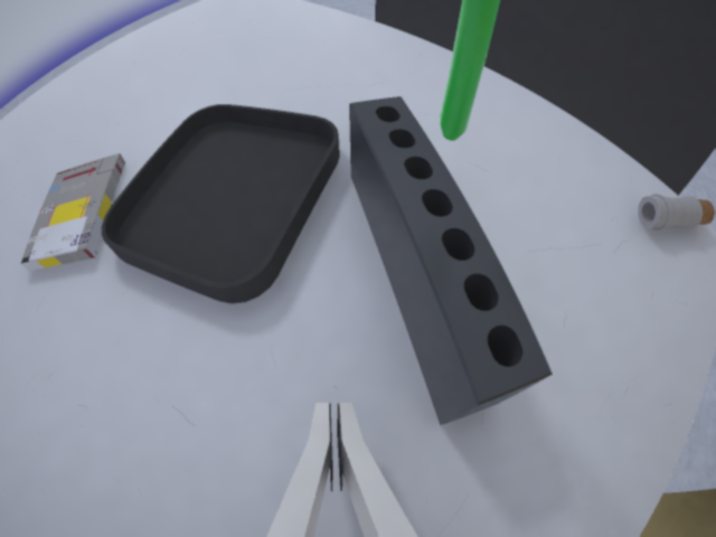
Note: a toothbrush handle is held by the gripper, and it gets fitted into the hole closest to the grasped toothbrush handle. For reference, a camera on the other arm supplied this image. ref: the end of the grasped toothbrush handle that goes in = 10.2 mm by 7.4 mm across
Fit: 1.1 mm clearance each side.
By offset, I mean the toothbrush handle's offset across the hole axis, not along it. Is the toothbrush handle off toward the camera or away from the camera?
away from the camera
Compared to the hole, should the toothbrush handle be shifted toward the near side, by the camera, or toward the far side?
Toward the near side, 1 mm.
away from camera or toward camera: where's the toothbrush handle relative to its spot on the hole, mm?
away from camera, 1 mm
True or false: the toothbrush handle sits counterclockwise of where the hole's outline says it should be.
False.
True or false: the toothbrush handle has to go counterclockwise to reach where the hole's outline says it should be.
True.
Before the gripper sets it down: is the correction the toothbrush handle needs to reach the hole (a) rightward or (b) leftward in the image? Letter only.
a
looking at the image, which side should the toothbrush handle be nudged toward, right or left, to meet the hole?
right
